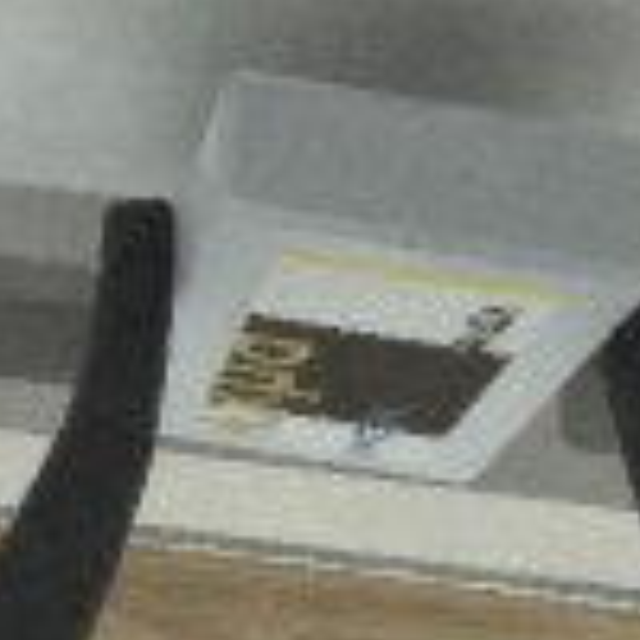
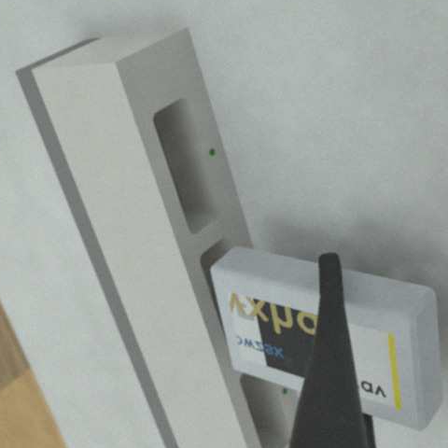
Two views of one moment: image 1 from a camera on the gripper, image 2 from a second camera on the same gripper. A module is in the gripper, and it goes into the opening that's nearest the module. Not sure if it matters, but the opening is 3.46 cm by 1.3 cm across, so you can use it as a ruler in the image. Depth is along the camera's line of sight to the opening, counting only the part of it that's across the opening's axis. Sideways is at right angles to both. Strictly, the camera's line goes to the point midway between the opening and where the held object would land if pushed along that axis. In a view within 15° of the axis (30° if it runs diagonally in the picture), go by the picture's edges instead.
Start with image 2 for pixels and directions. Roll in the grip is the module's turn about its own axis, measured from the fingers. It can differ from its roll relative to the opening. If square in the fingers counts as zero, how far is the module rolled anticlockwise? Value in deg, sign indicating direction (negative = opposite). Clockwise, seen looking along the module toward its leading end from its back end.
-2
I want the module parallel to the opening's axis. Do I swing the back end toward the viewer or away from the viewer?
Toward
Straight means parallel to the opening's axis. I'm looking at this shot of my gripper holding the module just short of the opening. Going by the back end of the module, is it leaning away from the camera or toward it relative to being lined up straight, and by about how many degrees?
Away from the camera, 7°
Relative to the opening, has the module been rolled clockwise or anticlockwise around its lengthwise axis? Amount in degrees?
0°
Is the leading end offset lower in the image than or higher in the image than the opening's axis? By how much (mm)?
2.6 mm lower
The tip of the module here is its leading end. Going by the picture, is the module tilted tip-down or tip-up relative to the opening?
tip-up
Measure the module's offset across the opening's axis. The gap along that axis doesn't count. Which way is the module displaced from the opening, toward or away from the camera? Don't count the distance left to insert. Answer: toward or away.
toward
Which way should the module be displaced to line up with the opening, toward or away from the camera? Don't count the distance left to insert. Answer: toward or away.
away
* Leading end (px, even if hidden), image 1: [302, 397]
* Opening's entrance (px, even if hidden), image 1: [324, 355]
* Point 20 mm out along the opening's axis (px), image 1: [344, 295]
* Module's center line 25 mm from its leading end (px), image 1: [357, 310]
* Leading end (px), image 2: [232, 308]
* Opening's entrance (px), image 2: [230, 297]
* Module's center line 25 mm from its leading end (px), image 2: [312, 330]
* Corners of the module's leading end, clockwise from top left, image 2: [210, 268], [233, 248], [253, 344], [232, 365]
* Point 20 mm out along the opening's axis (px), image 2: [286, 309]
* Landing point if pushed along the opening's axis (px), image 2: [213, 303]
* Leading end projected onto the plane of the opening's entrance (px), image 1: [296, 417]
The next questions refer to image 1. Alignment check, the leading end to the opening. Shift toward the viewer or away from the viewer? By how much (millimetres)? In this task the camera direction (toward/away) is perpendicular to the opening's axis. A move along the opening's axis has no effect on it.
7.0 mm away
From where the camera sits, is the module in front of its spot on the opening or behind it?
in front
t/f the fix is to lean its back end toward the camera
true
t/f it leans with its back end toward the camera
false
